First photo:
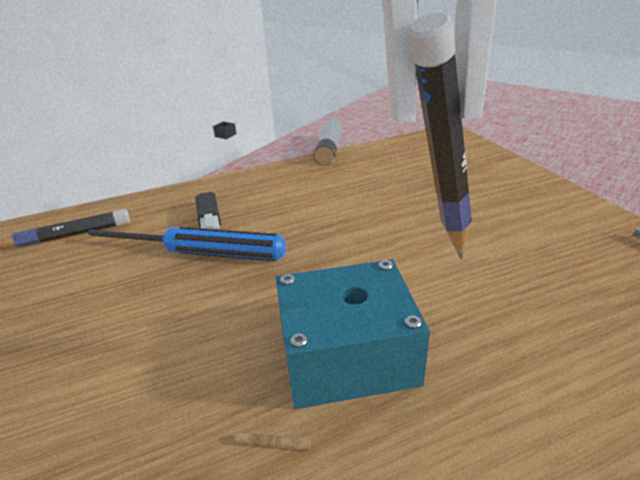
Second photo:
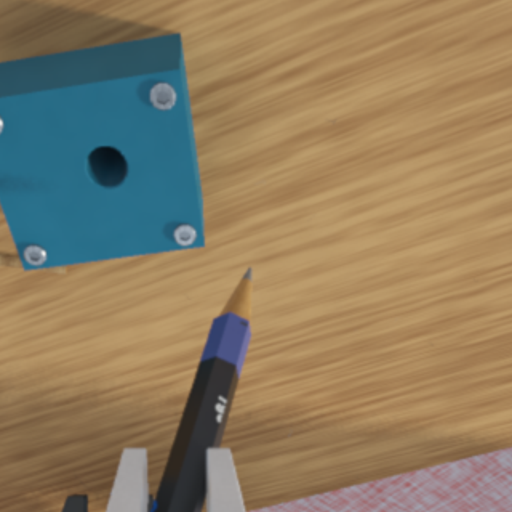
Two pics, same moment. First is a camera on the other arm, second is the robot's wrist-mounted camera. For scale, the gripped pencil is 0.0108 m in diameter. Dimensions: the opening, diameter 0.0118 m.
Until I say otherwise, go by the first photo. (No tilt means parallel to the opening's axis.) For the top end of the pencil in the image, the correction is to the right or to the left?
right
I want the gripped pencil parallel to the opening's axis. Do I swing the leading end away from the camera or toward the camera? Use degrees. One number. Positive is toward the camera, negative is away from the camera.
16
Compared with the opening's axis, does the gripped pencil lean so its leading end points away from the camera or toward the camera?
away
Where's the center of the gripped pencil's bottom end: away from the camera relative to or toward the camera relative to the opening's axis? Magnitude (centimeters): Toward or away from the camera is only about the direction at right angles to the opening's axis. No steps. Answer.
toward, 0.62 cm
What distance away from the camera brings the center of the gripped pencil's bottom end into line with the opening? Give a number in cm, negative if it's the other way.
0.62
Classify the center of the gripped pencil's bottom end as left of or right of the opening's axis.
right
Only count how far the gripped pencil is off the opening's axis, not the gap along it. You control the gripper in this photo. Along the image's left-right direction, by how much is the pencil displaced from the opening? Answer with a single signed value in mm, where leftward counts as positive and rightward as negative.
-42.5 mm
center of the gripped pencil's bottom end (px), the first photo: (461, 258)
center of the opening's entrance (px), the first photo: (354, 295)
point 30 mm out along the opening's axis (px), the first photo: (354, 240)
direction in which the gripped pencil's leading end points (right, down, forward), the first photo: [0.30, 0.64, 0.71]
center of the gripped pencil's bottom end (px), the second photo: (250, 268)
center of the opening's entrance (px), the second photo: (106, 167)
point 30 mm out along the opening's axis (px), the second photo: (96, 216)
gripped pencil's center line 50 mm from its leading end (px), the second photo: (205, 416)
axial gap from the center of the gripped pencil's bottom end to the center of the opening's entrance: 2.92 cm
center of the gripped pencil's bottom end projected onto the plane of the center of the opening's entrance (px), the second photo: (243, 218)
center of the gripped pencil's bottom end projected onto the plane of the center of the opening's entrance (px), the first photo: (452, 313)
